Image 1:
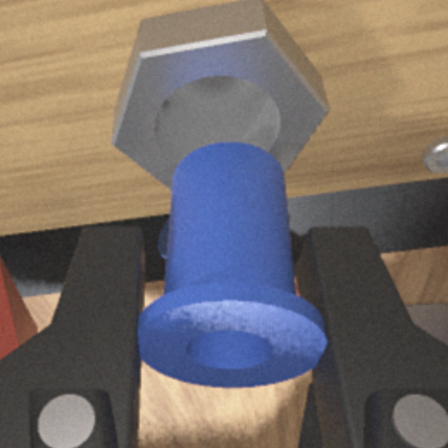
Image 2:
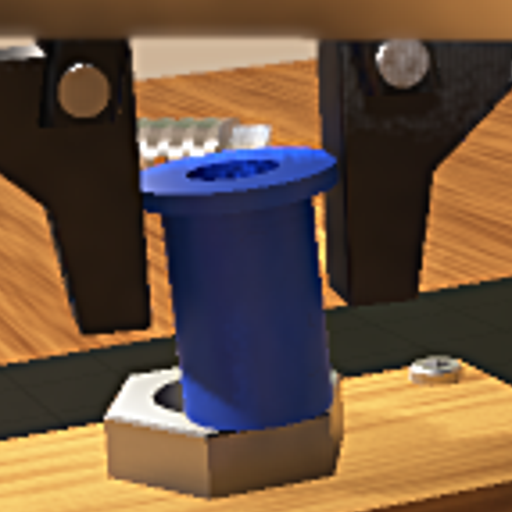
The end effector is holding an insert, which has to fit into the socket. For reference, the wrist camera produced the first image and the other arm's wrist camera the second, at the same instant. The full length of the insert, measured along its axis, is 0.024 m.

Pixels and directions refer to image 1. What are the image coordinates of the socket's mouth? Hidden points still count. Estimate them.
(217, 129)

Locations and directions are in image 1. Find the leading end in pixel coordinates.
(228, 184)

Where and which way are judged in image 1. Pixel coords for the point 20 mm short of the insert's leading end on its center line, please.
(229, 320)

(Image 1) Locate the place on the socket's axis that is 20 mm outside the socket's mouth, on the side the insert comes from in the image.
(226, 269)

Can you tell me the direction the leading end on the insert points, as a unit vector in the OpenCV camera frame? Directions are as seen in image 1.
[0.05, -0.80, 0.59]

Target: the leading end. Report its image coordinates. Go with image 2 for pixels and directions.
(259, 405)

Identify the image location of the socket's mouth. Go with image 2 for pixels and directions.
(224, 392)

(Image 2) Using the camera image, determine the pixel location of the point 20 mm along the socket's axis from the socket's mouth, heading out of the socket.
(212, 200)

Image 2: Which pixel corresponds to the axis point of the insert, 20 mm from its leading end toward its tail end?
(236, 206)

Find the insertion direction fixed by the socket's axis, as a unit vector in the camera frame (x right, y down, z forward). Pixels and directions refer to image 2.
[0.07, 0.96, 0.28]

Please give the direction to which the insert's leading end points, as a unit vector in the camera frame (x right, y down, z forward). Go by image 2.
[0.13, 0.95, 0.28]

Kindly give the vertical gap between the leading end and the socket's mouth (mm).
1 mm

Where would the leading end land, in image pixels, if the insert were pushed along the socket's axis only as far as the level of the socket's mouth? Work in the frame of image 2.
(259, 414)

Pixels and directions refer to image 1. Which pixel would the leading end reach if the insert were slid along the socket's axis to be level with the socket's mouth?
(227, 179)

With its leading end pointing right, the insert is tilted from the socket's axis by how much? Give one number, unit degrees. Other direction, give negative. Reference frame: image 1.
+3

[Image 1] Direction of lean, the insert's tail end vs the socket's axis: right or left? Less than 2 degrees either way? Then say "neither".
left

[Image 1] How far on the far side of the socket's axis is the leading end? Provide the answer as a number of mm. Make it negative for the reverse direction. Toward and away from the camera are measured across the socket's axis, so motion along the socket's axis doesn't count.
+8

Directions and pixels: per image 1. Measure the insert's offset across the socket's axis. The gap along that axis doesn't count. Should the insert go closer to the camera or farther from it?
Closer

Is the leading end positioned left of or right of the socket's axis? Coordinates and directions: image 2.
right

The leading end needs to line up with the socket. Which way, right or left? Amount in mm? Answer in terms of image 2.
left, 3 mm
